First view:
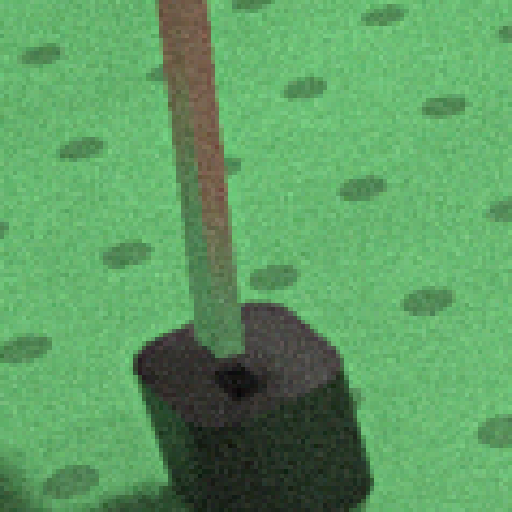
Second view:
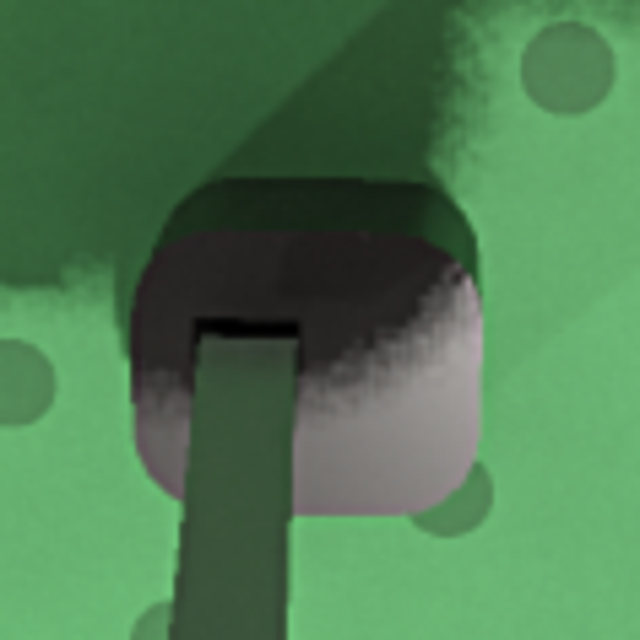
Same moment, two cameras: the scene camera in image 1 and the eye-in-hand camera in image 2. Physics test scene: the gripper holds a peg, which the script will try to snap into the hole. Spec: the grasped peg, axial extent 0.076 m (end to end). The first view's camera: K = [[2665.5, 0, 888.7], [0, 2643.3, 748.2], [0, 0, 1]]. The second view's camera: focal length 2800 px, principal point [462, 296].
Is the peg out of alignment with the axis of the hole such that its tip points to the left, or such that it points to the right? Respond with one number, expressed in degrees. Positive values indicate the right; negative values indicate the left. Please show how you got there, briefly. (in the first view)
Tip at [220, 345]
50 mm back along its center line: [183, 21]
If it were straight, that would be at [129, 43]
The difference has a component of 58.8 px to the right
At about 7.32 px/mm, that's 58.8 / 7.32 = 8.0 mm
Its back end leans asin(8.0 / 50) = 9° that way, so its tip points to the left
=> -9

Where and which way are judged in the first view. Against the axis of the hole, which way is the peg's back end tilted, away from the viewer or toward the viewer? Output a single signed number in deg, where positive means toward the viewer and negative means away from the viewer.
-6

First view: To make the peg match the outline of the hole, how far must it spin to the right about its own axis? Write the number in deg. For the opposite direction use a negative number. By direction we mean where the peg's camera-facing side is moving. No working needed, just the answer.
1

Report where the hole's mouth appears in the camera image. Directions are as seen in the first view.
[237, 381]

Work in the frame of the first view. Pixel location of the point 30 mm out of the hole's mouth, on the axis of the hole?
[186, 211]

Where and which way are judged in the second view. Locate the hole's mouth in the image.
[247, 347]

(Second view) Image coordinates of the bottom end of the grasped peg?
[248, 359]

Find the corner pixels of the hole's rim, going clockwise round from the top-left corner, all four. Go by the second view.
[193, 317], [301, 319], [300, 377], [193, 375]

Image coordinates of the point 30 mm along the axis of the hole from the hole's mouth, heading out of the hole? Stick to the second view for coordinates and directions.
[219, 446]

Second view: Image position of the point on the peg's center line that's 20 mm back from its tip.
[240, 468]

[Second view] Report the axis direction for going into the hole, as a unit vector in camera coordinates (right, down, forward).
[0.00, -0.25, 0.97]

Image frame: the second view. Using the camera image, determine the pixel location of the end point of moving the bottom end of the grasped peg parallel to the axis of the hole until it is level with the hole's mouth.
[253, 339]

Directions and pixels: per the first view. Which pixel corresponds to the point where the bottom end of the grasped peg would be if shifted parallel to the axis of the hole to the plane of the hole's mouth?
[231, 382]

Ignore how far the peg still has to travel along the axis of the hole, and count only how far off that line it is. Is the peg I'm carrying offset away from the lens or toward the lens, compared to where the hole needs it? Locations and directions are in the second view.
It's offset toward the lens.

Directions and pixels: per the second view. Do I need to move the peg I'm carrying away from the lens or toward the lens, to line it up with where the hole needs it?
I need to move it away from the lens.
